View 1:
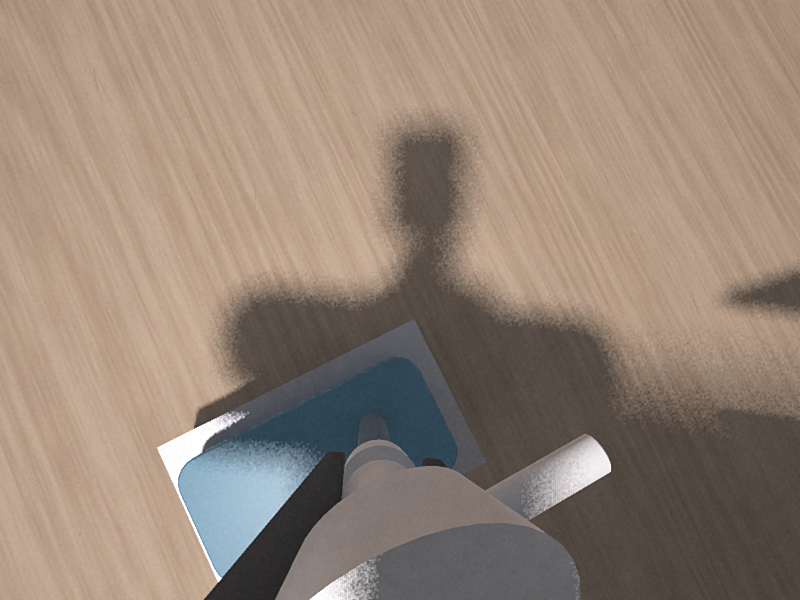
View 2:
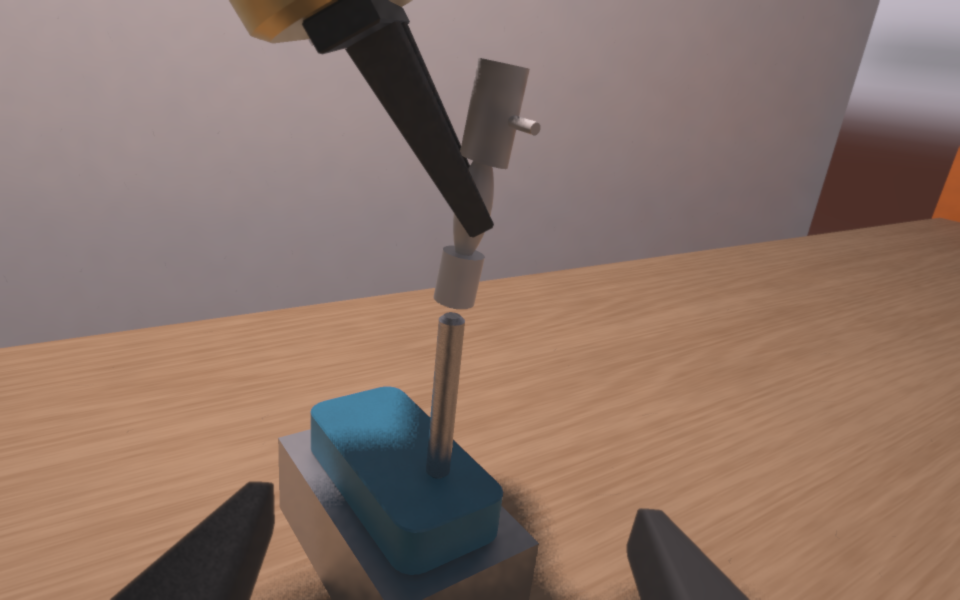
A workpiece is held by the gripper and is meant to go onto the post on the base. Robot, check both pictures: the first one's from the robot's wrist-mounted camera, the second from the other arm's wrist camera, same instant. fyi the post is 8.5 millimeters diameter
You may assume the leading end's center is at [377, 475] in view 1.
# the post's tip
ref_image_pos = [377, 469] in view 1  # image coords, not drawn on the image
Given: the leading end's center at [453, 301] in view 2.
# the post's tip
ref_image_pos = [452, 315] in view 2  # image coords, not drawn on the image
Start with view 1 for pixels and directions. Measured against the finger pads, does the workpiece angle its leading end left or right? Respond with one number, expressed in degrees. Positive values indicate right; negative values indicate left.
2.4
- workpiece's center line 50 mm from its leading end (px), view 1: [388, 544]
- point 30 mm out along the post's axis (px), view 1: [382, 517]
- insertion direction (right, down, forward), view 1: [-0.07, 0.11, 0.99]
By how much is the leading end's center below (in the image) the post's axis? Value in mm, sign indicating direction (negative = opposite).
0.0
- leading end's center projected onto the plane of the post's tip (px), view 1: [377, 469]
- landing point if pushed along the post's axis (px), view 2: [452, 315]
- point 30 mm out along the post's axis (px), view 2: [460, 224]
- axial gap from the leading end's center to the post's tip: 4.9 mm
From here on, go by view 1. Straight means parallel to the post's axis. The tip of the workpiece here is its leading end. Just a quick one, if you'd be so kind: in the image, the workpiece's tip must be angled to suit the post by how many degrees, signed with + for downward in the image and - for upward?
-6.1°
